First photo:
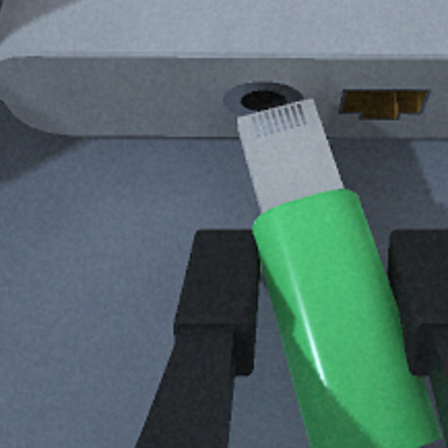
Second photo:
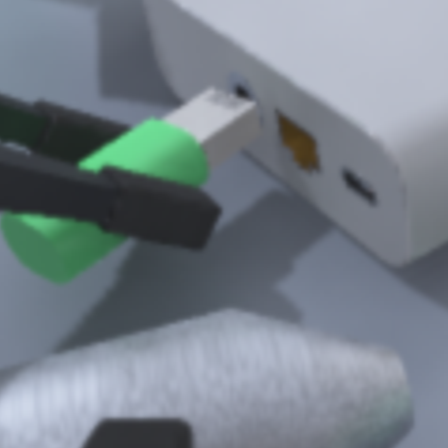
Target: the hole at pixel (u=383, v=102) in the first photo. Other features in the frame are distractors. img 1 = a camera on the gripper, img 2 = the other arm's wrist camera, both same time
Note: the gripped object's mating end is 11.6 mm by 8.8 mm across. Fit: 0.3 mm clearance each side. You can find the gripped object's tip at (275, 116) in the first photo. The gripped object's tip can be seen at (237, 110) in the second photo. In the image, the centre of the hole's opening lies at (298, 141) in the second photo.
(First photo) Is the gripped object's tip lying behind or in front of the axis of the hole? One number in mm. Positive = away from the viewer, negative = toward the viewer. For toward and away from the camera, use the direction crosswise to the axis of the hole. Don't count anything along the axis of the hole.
-1.5

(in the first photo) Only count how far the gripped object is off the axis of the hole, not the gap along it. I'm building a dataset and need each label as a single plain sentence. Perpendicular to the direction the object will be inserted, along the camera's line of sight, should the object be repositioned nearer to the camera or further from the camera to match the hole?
It should be repositioned further from the camera.

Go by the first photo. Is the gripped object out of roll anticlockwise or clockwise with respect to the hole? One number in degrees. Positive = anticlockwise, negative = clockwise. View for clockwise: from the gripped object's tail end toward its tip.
1

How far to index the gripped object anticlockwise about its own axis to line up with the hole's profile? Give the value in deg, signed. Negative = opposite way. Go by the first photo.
-1

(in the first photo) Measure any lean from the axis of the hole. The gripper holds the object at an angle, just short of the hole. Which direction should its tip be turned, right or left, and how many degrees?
Right, 16 degrees

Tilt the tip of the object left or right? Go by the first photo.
Right

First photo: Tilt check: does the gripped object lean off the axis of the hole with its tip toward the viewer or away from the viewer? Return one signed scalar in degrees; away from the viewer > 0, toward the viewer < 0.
-2
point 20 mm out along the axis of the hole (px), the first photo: (394, 231)
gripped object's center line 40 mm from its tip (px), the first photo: (364, 404)
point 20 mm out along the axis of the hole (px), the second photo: (197, 187)
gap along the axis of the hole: 2.7 mm
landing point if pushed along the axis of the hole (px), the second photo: (249, 104)
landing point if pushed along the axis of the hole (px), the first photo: (275, 100)

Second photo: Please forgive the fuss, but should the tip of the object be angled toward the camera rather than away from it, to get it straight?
Yes
